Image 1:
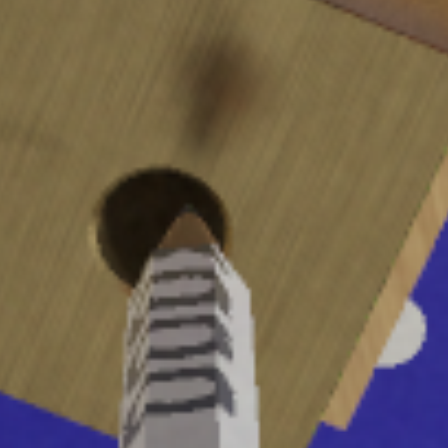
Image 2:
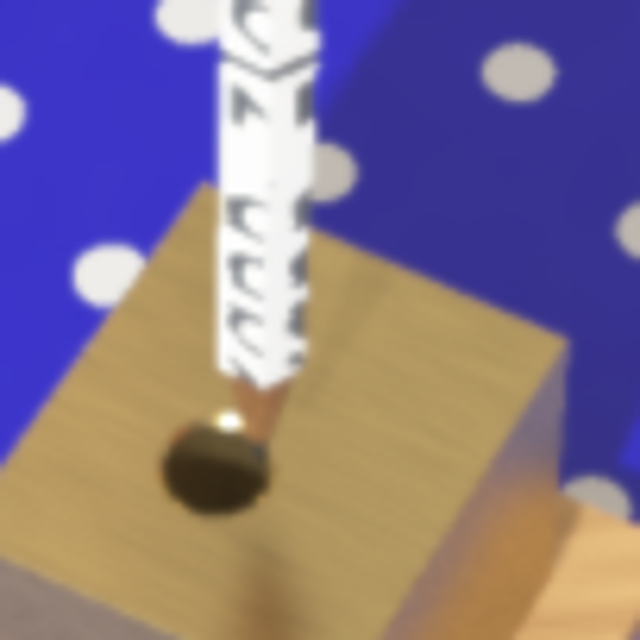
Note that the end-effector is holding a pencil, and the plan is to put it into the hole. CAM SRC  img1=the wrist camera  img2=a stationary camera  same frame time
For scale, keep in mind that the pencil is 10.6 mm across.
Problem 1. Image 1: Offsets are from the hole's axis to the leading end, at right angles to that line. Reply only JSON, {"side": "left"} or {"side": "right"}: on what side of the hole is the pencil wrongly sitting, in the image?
{"side": "right"}

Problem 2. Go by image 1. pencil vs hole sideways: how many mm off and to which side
2 mm, right

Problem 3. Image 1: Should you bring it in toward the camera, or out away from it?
Out away from it

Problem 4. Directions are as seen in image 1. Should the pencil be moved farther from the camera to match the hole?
Yes

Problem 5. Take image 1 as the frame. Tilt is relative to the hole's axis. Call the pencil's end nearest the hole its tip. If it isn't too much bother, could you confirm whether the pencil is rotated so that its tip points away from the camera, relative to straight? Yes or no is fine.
Yes
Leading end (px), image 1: [188, 209]
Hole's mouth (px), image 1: [160, 235]
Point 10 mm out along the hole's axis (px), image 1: [153, 273]
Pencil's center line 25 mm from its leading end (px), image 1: [188, 300]
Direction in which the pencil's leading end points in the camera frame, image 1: [0.00, -0.41, 0.91]
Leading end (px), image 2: [259, 459]
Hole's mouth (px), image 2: [217, 466]
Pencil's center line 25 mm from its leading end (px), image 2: [261, 344]
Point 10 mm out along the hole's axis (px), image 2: [214, 418]
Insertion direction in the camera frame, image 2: [-0.06, 0.56, 0.82]
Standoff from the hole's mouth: 7 mm
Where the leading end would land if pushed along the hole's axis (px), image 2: [260, 493]
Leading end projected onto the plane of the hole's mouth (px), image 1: [192, 183]

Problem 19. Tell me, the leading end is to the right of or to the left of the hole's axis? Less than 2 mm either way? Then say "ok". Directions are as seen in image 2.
Right

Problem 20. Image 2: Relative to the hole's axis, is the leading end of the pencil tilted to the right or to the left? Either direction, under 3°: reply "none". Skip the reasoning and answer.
none

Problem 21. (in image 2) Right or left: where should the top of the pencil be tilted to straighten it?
left
